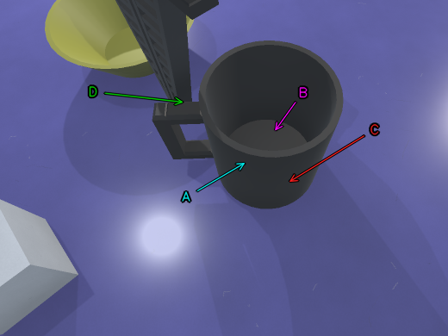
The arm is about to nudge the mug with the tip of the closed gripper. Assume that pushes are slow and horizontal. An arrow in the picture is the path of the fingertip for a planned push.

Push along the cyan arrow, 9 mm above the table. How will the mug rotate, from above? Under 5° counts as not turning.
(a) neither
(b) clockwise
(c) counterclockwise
a

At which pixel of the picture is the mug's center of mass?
(258, 137)
